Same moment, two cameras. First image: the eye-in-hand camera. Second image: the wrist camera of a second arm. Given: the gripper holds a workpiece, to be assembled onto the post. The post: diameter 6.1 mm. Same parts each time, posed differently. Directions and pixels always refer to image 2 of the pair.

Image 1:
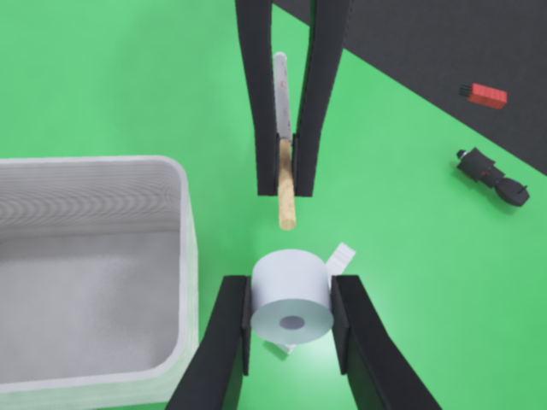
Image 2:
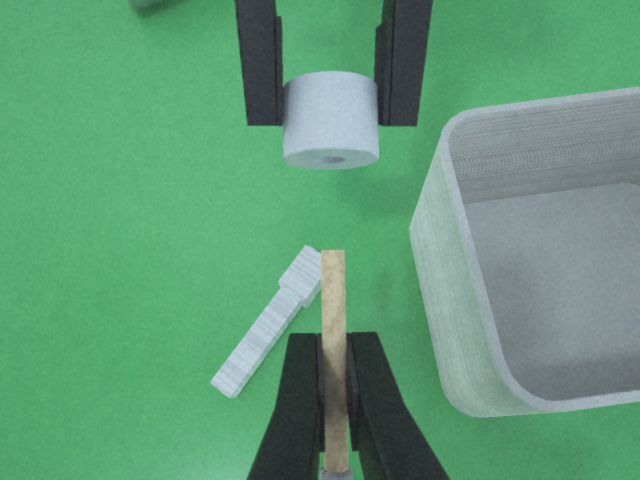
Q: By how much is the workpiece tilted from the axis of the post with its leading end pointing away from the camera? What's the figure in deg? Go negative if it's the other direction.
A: 0
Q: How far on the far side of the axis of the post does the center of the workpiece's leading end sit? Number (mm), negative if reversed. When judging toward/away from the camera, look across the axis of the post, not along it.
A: 0.0
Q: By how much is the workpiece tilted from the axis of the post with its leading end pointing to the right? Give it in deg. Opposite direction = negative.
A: 0
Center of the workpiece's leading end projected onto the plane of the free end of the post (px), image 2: (332, 250)

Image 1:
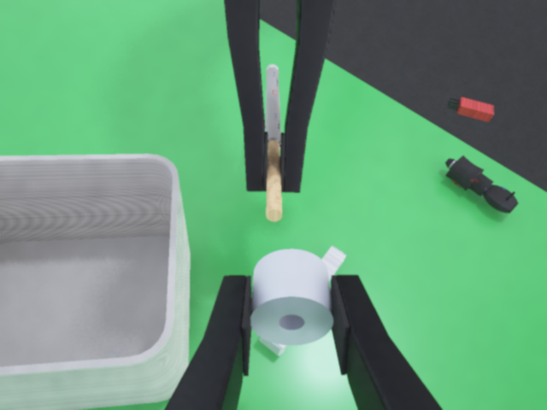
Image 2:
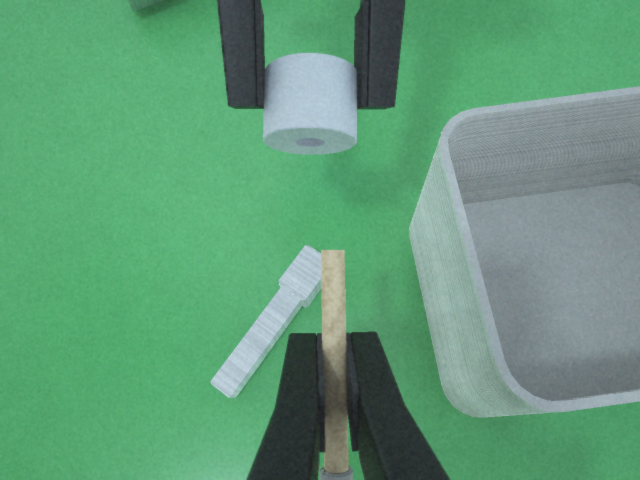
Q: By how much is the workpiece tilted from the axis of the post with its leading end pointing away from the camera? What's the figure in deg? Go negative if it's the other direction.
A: -2
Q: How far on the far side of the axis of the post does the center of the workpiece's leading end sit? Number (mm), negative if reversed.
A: +1.6
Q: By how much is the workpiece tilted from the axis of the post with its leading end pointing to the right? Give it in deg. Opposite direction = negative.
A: -1
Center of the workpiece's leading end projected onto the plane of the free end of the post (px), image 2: (311, 250)

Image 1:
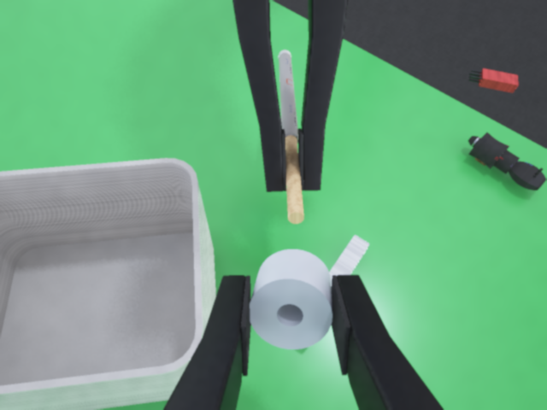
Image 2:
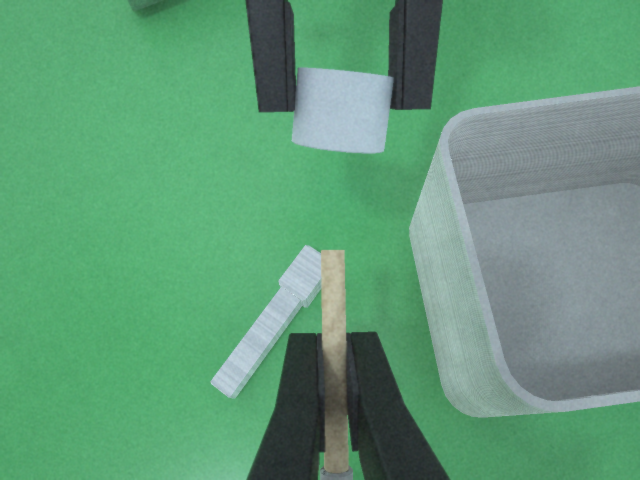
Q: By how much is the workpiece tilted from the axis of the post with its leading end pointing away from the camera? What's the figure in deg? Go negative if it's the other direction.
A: +20
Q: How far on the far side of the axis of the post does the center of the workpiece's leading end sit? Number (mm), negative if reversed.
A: +3.1
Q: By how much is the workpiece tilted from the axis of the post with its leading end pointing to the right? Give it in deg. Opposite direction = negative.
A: -7
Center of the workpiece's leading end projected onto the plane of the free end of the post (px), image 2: (339, 250)
